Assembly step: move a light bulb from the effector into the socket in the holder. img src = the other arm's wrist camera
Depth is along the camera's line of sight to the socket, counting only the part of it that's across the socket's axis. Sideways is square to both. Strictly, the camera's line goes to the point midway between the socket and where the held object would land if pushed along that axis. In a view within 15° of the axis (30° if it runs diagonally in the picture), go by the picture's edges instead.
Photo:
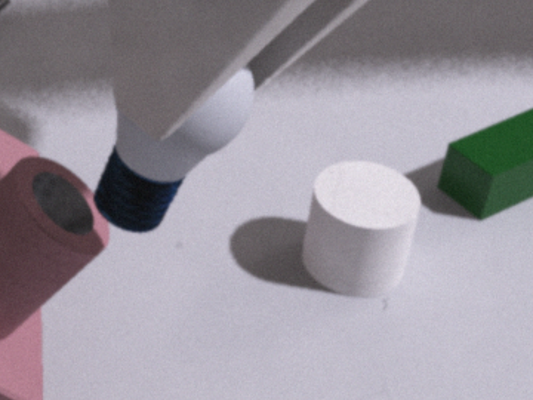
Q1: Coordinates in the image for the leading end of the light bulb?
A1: (127, 207)
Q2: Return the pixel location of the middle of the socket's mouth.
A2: (63, 202)
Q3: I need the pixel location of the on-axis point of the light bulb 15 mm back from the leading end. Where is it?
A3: (154, 149)
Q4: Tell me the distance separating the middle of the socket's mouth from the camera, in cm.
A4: 24.0 cm
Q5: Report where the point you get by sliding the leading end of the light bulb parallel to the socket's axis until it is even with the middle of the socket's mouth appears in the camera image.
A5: (84, 247)
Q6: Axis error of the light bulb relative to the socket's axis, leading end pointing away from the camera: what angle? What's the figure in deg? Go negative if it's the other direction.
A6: 13
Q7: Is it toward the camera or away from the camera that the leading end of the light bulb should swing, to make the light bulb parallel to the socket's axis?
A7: toward
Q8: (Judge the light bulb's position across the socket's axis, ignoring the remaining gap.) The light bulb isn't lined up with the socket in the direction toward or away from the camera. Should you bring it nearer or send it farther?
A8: Farther
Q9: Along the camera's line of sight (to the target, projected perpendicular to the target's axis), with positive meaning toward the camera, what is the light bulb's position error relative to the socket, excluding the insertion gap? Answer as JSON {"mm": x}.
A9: {"mm": 5.6}
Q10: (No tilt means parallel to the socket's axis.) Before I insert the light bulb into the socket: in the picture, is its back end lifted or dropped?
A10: Lifted
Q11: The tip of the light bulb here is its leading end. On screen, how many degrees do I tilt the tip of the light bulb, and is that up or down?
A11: 17°, up
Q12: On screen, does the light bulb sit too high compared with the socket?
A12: No
